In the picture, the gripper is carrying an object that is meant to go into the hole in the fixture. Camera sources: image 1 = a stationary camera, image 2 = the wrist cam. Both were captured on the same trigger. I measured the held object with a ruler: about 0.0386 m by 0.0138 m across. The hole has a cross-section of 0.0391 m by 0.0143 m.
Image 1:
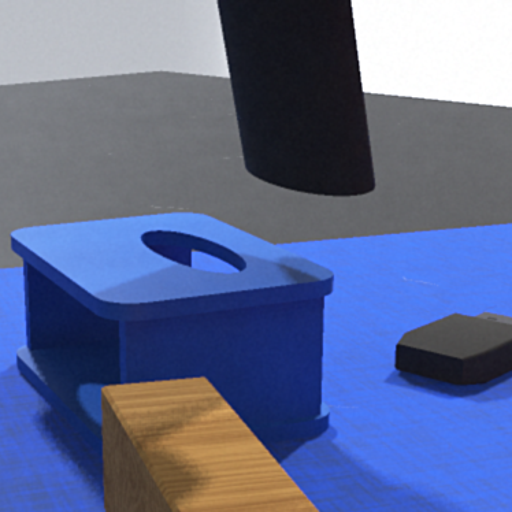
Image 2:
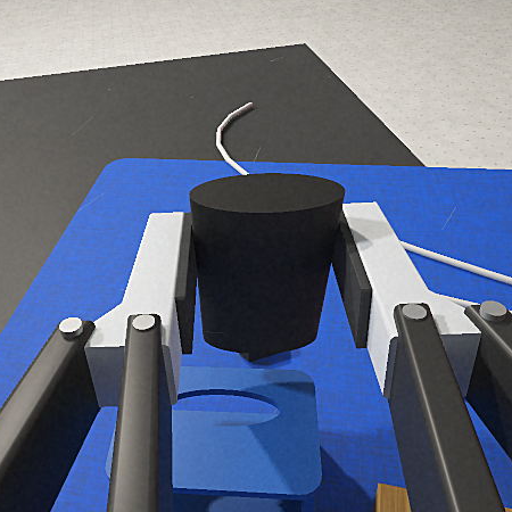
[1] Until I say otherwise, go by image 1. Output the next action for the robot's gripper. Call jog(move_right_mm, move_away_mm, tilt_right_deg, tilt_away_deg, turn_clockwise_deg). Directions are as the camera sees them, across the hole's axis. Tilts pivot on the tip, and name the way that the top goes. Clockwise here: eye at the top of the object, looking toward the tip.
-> jog(-21.7, 3.1, 10, 7, 4)
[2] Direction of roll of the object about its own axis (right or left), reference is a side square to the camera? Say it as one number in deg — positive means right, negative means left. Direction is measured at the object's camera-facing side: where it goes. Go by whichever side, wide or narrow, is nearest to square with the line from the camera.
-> 31
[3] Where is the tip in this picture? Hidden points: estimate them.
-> (306, 174)
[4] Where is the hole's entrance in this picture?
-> (190, 250)
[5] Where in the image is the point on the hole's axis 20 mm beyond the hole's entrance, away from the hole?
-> (190, 147)
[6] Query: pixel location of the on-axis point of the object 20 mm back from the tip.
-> (290, 69)
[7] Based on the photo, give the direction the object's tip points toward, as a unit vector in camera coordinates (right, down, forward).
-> [0.20, 0.90, 0.39]
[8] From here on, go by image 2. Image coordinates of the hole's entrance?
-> (221, 407)
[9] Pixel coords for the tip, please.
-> (259, 335)
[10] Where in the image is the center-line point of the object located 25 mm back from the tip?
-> (261, 293)
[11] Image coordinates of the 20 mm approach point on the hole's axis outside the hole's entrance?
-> (218, 367)
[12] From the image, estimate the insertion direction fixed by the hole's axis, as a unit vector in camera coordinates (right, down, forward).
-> [0.07, 0.80, 0.59]
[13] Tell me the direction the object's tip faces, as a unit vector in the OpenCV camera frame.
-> [0.05, 0.66, 0.75]
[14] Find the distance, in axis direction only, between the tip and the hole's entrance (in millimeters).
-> 15
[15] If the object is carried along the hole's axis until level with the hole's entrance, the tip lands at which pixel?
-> (260, 365)
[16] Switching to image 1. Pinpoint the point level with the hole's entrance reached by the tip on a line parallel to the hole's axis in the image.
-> (304, 254)
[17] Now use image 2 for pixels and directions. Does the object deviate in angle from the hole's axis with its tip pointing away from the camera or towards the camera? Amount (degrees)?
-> 12 deg away
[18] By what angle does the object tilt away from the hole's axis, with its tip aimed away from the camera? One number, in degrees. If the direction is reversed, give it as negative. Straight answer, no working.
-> 12
